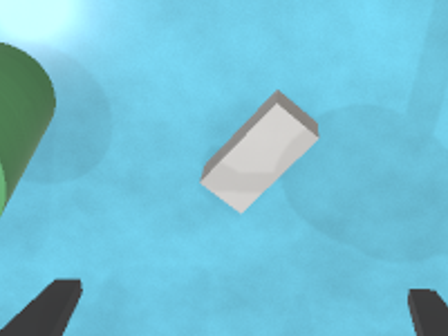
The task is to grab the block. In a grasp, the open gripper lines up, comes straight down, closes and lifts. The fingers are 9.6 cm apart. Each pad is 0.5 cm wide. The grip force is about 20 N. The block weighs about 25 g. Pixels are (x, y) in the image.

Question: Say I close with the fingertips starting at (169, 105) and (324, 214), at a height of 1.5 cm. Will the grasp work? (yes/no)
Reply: yes
